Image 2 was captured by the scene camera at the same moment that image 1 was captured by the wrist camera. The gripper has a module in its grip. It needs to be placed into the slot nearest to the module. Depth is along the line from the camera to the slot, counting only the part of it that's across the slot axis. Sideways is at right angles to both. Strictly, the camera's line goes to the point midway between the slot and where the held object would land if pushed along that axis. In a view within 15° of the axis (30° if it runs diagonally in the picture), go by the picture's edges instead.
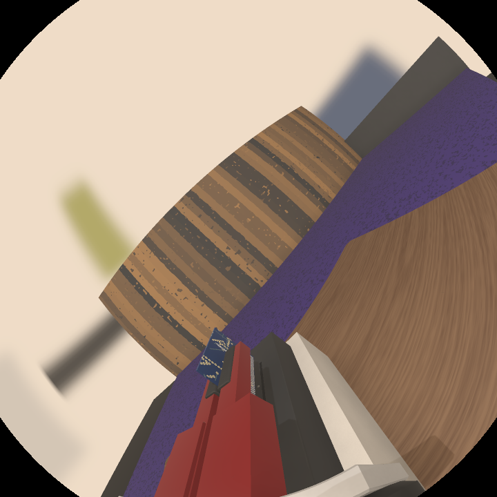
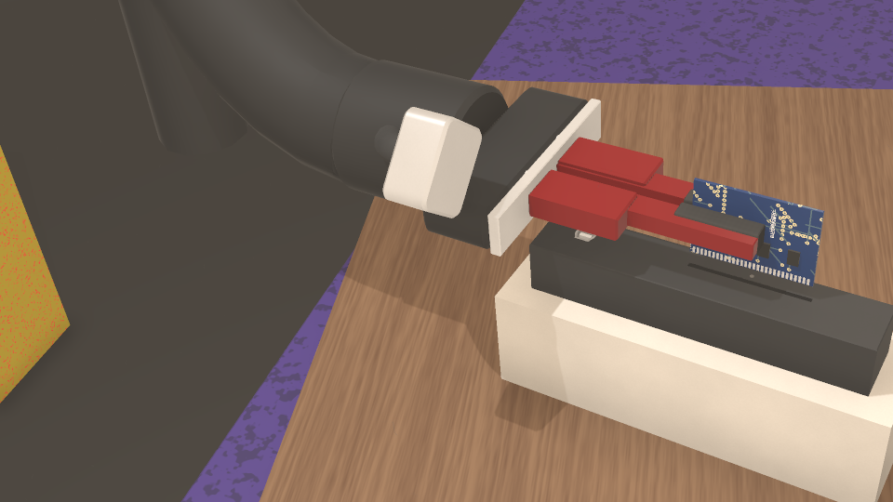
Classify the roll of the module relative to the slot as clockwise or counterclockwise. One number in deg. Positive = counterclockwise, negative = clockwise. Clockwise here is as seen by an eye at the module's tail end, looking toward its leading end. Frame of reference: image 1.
0
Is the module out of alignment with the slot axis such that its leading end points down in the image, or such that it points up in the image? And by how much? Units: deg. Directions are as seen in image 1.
0°
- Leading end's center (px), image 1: (253, 378)
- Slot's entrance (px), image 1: (262, 383)
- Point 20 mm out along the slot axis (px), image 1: (242, 370)
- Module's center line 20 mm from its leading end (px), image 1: (233, 364)
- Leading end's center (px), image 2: (750, 267)
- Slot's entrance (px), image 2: (748, 281)
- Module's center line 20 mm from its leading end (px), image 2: (753, 235)
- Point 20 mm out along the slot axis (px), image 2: (751, 249)
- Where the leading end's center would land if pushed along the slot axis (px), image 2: (749, 281)
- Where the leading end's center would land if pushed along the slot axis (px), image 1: (262, 383)
